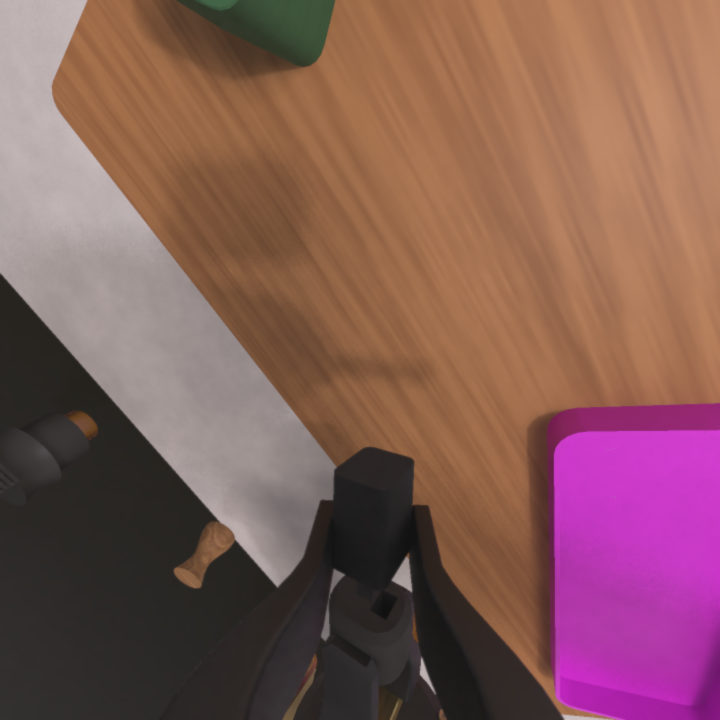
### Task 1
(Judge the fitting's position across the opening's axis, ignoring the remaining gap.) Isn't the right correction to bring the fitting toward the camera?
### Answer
No
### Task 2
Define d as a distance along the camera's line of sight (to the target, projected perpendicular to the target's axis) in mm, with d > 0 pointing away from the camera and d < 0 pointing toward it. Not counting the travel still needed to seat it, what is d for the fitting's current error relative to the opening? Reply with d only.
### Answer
-9.8
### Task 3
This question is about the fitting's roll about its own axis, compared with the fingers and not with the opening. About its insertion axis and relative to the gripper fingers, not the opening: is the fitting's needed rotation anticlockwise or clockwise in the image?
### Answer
anticlockwise
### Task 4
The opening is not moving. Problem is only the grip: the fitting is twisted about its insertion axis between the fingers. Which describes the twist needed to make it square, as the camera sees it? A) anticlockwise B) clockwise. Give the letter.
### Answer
A
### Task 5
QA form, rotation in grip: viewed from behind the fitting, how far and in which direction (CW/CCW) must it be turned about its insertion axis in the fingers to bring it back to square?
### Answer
28° CCW
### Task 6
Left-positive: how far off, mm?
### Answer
3.2 mm
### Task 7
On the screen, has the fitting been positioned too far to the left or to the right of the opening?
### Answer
It has been positioned too far to the left.
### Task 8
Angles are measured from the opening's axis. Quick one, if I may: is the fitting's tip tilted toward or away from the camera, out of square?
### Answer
Toward
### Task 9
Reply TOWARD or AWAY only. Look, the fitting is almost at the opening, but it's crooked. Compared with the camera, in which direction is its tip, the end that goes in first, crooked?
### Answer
TOWARD
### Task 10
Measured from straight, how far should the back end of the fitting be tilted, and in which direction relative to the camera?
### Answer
6°, toward the camera
